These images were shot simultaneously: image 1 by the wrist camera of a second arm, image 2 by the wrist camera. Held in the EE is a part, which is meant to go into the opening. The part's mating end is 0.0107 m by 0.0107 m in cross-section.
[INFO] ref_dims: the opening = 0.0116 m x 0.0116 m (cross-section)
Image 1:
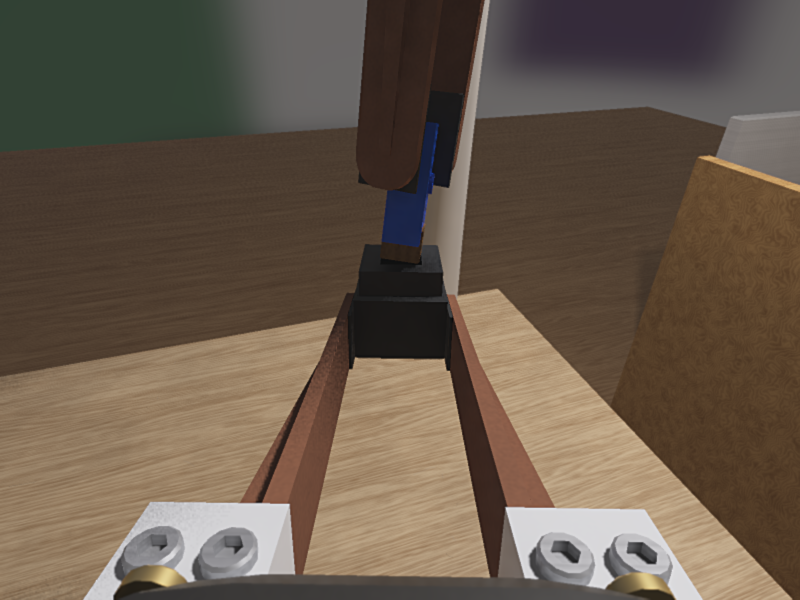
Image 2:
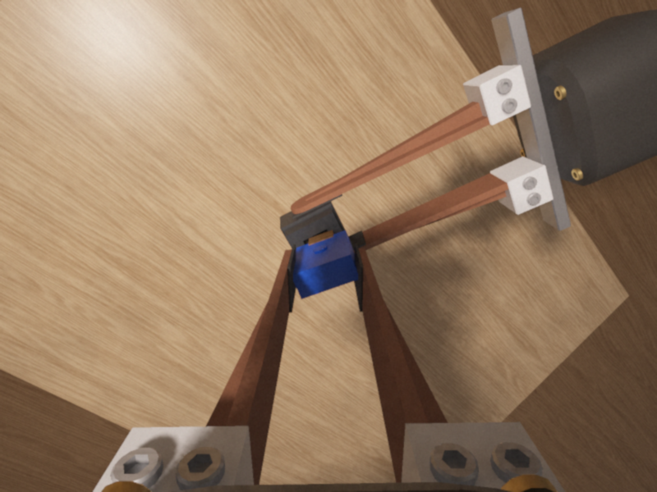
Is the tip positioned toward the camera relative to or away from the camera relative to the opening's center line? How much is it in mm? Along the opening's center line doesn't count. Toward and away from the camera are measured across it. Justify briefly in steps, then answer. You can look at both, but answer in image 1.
Image 1: tip at (401,256), opening at (401,257)
Image 2: tip at (325,244), opening at (320,246)
Let g be the gap along the axis, d the offset away from image 1's camera, and s the offset to the right in image 1
s ≈ 0.0 mm
In image 1 it looks 0.3 mm out along the axis: 0.94 g + 0.34 d = 0.3
In image 2 it looks 2.0 mm across the axis (right is positive): -0.98 d - 0.19 s = 2.0
Solving: g = 1.1 mm, d = -2.0 mm
So: 2.0 mm toward

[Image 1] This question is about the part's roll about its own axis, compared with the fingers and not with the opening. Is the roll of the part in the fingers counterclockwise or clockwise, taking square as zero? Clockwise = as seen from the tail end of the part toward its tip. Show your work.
Across its tip, its midline runs from (383,253) to (419,258)
Square in the fingers, that would run from (385,252) to (417,260)
So it's rolled about 20° counterclockwise
So: counterclockwise

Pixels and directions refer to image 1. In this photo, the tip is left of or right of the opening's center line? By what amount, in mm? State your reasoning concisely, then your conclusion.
Tip at (401,256), opening at (401,257)
Gap along the axis ≈ 1.1 mm
Pushed straight in, it lands at (401,259)
Its miss has a component of 0.1 px left
Scale that way ≈ 3.51 px/mm
Offset = 0.1 / 3.51 = 0.0 mm
So: 0.0 mm

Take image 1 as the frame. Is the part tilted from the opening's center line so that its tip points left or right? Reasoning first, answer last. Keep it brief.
Tip at (401,256)
10 mm back along its center line: (405,221)
If it were straight, that would be at (401,221)
The difference has a component of 4.1 px right
At about 3.65 px/mm, that's 4.1 / 3.65 = 1.1 mm
Its tail end leans asin(1.1 / 10) = 6° that way, so its tip points left
So: left

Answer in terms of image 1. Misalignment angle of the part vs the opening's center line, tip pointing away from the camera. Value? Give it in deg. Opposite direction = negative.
-5

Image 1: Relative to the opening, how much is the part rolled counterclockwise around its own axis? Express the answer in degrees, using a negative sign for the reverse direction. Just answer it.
-6

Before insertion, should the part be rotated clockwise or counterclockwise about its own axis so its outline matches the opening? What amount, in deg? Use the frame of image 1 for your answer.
6 deg counterclockwise
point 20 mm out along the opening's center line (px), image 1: (402,187)
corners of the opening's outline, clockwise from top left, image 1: (381,250), (420,250), (422,264), (380,264)
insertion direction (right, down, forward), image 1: [-0.01, 0.90, 0.43]
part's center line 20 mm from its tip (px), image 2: (325,261)
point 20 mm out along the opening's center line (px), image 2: (326,265)
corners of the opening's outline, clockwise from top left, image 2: (302,241), (326,228), (338,250), (314,262)
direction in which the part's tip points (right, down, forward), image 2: [-0.01, -0.31, 0.95]
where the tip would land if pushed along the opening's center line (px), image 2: (324,244)

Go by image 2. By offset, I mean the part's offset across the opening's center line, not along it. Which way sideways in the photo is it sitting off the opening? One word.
right

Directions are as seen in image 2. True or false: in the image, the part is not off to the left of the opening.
True
